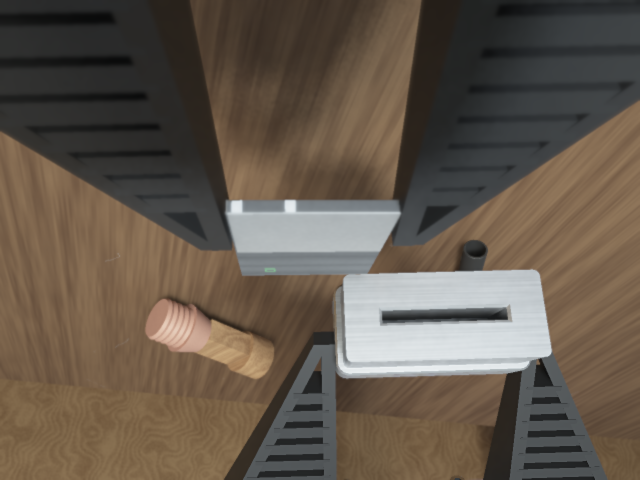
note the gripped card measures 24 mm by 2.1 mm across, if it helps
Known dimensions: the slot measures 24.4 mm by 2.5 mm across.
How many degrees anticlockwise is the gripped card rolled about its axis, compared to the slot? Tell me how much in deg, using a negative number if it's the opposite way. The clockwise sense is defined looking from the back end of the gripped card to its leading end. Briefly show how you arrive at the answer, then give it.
Across its leading end, its midline runs from [242, 270] to [366, 269]
Matched to the slot, that would run from [242, 270] to [366, 269]
So it's rolled about 0°
Answer: 0
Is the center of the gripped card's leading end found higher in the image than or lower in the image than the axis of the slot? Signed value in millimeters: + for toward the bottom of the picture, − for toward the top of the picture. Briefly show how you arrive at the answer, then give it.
Leading end at [305, 269], slot at [445, 314]
Gap along the axis ≈ 2.5 mm
Pushed straight in, it lands at [305, 273]
Its miss has a component of 41.5 px toward the top of the picture
Scale that way ≈ 5.04 px/mm
Offset = 41.5 / 5.04 = 8.2 mm
Answer: -8.2
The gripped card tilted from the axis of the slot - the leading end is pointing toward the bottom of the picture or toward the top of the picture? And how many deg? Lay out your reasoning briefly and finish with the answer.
Leading end at [305, 269]
30 mm back along its center line: [313, 211]
If it were straight, that would be at [300, 215]
The difference has a component of 3.7 px toward the top of the picture
At about 6.68 px/mm, that's 3.7 / 6.68 = 0.6 mm
Its back end leans asin(0.6 / 30) = 1° that way, so its leading end points toward the bottom of the picture
Answer: Down, 1°
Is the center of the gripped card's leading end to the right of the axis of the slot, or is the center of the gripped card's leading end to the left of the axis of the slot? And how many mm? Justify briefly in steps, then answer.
Leading end at [305, 269], slot at [445, 314]
Gap along the axis ≈ 2.5 mm
Pushed straight in, it lands at [305, 273]
Its miss has a component of 138.8 px to the left
Scale that way ≈ 5.12 px/mm
Offset = 138.8 / 5.12 = 27.1 mm
Answer: Left, 27.1 mm
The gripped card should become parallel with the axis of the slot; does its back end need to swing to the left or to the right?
Left
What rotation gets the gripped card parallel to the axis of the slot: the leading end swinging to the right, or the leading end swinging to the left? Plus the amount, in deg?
Right, 3°
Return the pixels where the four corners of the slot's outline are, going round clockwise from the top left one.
[381, 310], [507, 306], [509, 319], [382, 322]
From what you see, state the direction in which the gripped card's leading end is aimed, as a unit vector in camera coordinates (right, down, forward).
[-0.07, 0.32, 0.94]
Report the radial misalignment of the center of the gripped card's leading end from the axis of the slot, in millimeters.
28.3 mm
